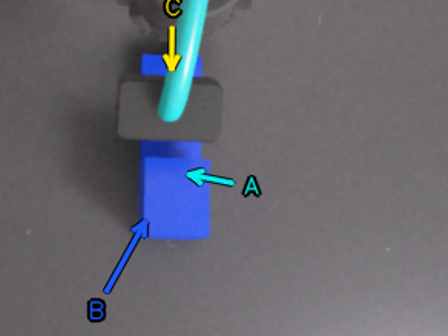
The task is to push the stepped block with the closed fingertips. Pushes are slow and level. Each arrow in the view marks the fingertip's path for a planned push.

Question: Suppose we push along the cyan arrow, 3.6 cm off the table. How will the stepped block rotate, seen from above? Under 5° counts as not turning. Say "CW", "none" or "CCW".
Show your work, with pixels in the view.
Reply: The push goes from [231, 182] to [189, 174].
In the view, it goes mostly left.
The center of mass is at [172, 173].
The push's line passes through the center of mass.
Pushing left, through the center of mass, slides it with almost no turn.
Answer: none
